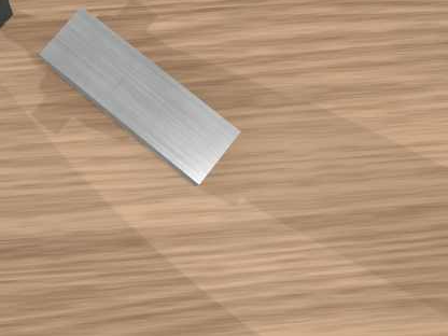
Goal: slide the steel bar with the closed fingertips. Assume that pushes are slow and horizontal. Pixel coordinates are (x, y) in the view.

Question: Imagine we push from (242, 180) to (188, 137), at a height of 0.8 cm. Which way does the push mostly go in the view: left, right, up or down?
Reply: left

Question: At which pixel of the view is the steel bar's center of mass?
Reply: (137, 95)

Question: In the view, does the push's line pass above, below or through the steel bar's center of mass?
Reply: Through it

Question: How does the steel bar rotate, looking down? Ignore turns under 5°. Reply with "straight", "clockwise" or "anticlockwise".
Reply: straight
